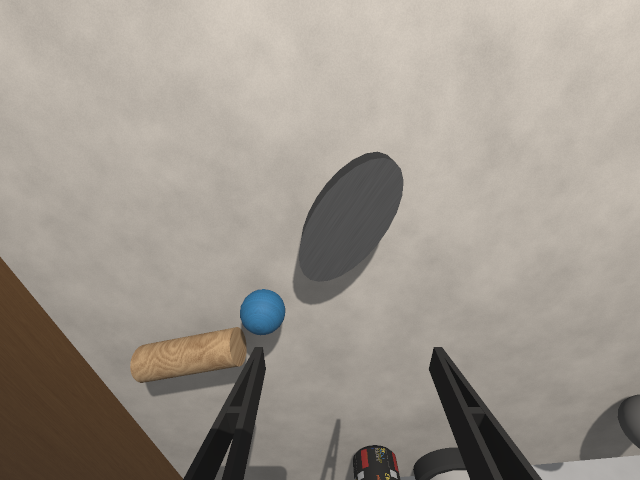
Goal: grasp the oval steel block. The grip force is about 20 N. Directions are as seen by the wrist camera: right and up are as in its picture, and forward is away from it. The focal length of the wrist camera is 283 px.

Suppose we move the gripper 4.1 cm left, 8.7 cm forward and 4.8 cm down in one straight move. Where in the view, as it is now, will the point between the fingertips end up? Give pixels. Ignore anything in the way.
[281, 373]

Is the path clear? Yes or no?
Yes

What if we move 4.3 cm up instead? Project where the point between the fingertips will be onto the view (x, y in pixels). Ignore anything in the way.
[347, 261]

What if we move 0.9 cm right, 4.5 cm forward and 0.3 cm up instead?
[354, 322]
